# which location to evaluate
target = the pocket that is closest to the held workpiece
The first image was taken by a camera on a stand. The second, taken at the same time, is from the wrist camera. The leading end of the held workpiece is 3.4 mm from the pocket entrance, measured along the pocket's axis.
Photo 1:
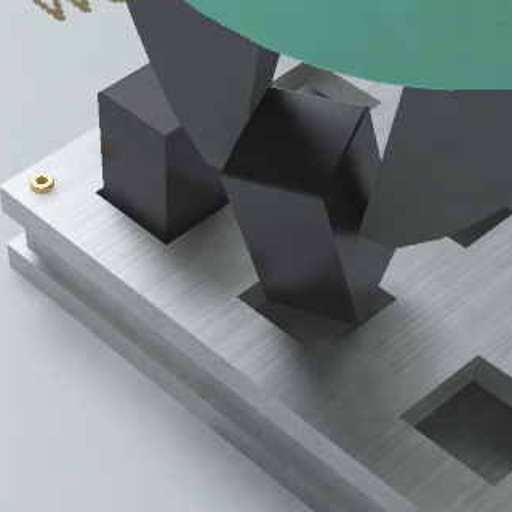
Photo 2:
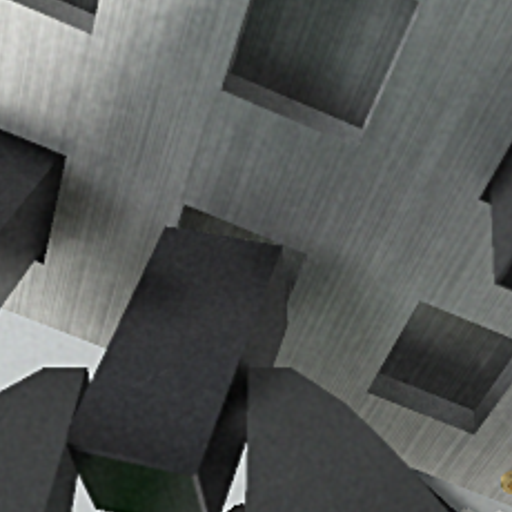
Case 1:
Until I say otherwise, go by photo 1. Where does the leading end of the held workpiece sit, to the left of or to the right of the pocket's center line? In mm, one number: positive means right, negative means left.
2.3

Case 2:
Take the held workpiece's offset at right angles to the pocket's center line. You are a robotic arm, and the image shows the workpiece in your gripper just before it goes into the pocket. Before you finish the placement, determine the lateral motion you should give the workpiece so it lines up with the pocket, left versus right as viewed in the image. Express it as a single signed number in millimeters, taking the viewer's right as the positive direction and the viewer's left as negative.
-2.3 mm

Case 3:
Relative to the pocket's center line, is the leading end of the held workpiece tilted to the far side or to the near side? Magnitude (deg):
Far side, 14°

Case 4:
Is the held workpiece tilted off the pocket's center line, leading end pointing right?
Yes

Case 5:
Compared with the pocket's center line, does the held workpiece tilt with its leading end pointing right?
Yes

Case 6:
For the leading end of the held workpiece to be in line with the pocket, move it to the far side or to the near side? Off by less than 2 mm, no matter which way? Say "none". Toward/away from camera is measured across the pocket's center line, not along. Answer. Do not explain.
Near side

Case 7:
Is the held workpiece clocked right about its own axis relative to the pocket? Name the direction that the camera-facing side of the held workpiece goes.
Yes

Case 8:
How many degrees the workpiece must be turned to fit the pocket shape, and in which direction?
19° clockwise

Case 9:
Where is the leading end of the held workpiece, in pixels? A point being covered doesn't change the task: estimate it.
(333, 273)

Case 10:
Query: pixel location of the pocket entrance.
(316, 297)

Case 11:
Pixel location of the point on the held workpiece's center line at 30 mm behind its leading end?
(300, 163)

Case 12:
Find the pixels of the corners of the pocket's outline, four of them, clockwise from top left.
(236, 296), (314, 242), (397, 299), (318, 357)

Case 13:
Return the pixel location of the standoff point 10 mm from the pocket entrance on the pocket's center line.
(320, 253)

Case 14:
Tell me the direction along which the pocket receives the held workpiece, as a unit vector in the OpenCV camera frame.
[0.04, 0.61, 0.79]

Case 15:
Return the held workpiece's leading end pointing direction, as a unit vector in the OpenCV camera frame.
[0.29, 0.42, 0.86]

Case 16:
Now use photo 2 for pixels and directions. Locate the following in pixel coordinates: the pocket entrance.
(226, 282)

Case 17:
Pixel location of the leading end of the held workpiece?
(230, 275)

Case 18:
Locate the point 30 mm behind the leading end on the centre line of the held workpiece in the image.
(156, 453)

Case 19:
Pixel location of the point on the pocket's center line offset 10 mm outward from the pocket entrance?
(211, 320)

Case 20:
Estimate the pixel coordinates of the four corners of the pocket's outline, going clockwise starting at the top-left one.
(184, 203), (308, 255), (264, 352), (150, 306)

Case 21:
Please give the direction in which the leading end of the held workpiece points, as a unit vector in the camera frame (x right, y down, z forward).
[0.28, -0.82, 0.50]

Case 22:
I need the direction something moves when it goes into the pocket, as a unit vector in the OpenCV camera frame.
[0.17, -0.65, 0.74]

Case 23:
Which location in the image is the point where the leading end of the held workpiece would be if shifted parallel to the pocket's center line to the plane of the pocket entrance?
(234, 263)

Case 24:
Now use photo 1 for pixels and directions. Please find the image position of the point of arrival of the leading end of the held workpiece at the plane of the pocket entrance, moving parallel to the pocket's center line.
(331, 287)

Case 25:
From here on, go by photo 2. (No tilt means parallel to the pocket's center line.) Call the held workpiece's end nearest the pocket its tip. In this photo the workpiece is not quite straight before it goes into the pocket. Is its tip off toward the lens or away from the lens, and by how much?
Toward the lens, 18°
